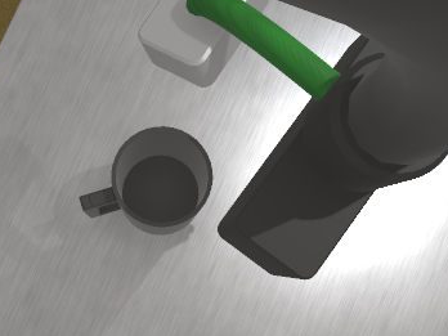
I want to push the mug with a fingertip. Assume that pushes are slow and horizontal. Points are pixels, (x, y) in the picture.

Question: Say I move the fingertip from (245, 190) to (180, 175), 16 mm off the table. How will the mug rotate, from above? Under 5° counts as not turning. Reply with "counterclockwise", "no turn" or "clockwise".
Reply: counterclockwise
